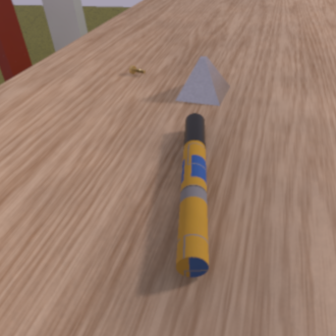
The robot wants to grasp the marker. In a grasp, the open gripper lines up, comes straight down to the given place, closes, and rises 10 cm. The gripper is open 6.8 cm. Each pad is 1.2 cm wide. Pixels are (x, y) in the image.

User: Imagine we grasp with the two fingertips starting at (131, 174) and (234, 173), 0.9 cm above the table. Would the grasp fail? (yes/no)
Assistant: no
